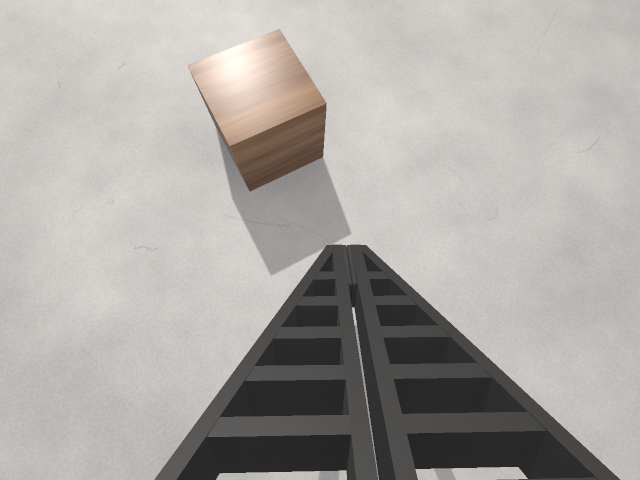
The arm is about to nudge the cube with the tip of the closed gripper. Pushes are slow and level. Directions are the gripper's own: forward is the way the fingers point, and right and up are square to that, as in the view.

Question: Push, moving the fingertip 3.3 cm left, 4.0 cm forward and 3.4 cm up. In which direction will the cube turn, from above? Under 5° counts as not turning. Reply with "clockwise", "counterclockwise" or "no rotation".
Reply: clockwise

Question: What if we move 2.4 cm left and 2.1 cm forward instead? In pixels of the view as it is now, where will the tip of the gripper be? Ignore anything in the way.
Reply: [276, 223]

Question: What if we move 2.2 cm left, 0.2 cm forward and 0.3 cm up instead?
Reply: [278, 247]

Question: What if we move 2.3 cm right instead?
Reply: [416, 256]

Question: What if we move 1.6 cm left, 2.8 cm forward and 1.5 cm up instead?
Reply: [296, 177]

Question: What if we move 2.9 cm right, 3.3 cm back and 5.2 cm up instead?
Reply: [575, 107]
